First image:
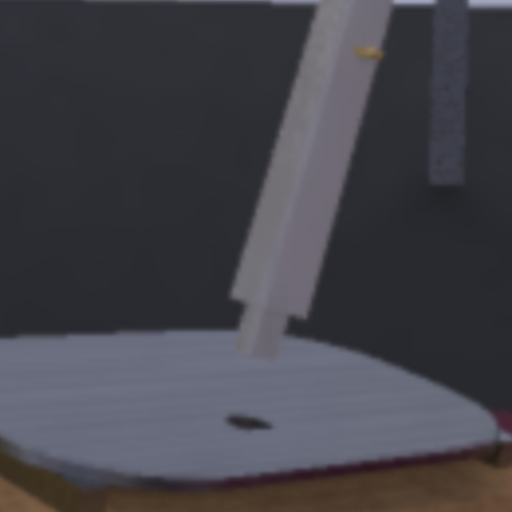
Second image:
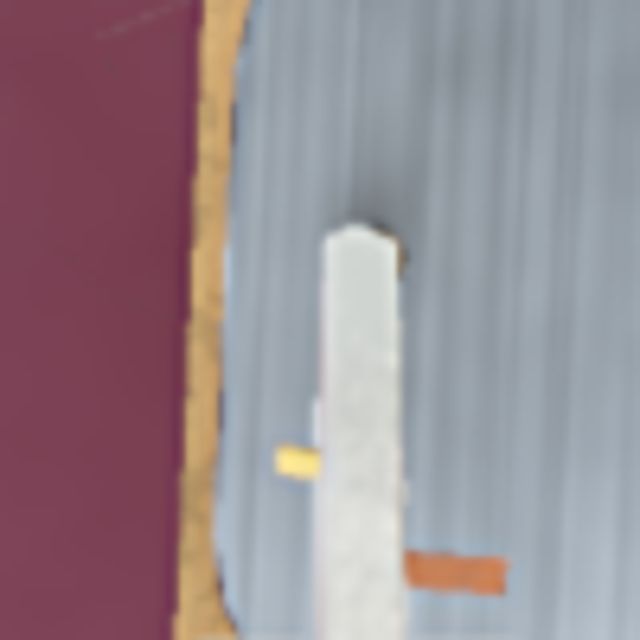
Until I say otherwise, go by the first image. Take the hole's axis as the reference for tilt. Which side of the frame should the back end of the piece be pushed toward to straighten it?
Left
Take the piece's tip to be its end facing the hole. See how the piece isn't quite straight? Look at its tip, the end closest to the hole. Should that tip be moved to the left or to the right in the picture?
Right
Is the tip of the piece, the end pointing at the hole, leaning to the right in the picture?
No
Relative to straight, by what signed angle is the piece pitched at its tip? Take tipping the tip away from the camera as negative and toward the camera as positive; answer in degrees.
+10°
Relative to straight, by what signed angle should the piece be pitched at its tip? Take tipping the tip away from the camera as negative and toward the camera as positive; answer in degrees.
-10°
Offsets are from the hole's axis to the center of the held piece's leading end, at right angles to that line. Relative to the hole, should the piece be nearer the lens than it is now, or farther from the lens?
Farther
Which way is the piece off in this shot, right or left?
It's off to the left.
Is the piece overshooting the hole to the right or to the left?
left
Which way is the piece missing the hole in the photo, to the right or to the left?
It's missing it to the left.
